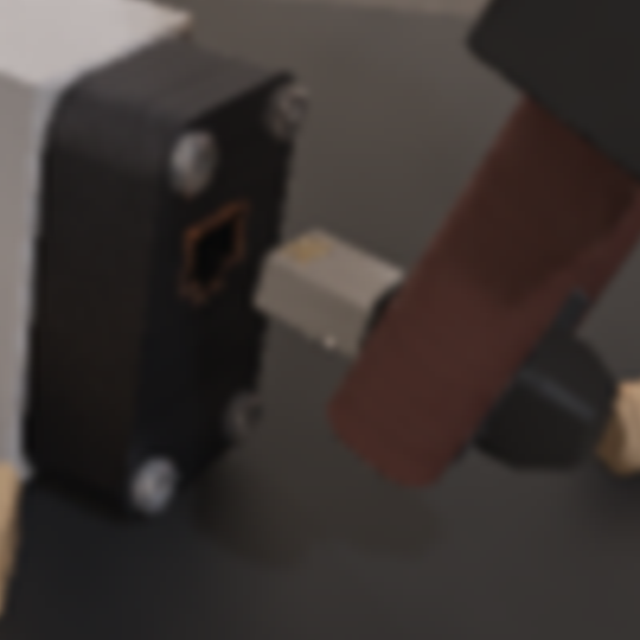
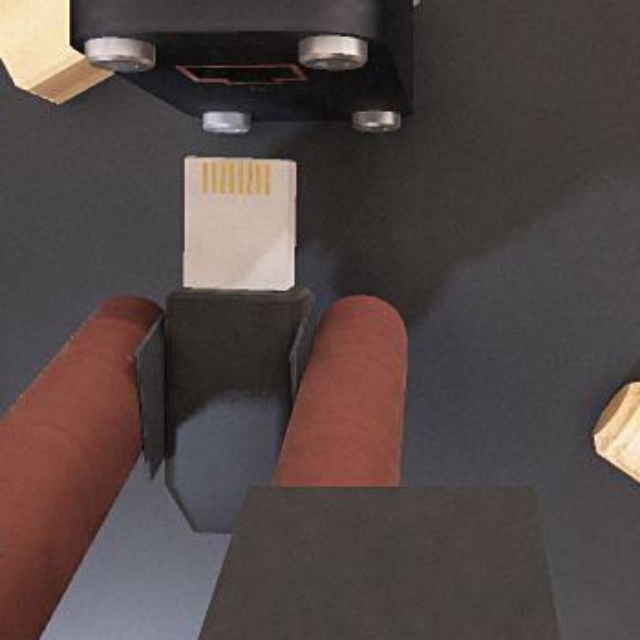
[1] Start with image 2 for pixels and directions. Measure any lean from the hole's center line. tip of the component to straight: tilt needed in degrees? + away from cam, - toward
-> +5.7°
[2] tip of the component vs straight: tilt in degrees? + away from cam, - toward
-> -5.7°
